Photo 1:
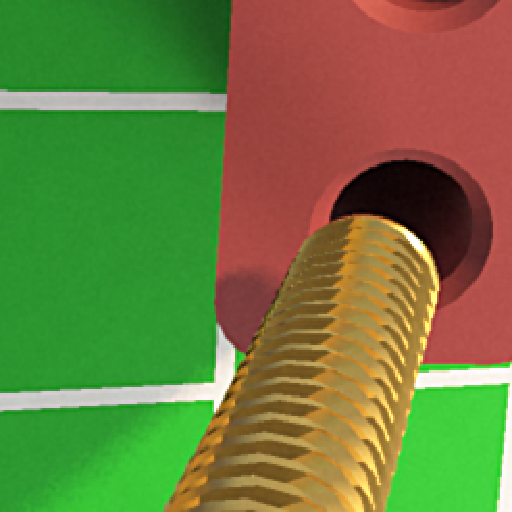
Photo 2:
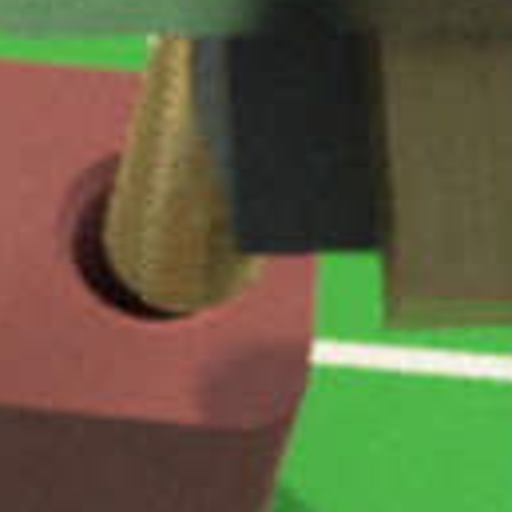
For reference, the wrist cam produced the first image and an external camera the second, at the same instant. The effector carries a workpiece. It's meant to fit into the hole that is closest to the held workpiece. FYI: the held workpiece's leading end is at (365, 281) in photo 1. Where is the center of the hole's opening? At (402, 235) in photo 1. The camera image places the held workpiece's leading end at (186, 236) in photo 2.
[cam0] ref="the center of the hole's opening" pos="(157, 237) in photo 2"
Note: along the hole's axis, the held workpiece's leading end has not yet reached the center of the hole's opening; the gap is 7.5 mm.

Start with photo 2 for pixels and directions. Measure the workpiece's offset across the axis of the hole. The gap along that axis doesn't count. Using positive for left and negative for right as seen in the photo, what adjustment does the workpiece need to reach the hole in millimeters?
+3 mm
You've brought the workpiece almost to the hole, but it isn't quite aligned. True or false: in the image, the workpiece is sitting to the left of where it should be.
False
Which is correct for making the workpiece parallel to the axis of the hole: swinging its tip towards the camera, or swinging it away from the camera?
Towards
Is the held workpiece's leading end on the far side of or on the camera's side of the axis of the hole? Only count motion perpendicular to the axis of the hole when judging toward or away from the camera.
Camera's side
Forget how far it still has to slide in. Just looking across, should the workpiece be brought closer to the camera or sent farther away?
farther away
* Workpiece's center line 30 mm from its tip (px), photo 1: (308, 433)
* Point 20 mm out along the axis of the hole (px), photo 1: (410, 316)
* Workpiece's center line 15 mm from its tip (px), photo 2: (205, 179)
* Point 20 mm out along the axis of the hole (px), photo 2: (181, 127)
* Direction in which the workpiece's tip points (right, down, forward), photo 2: [0.01, 0.21, 0.98]
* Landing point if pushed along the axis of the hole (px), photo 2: (176, 276)
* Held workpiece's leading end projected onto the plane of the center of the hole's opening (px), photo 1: (364, 252)
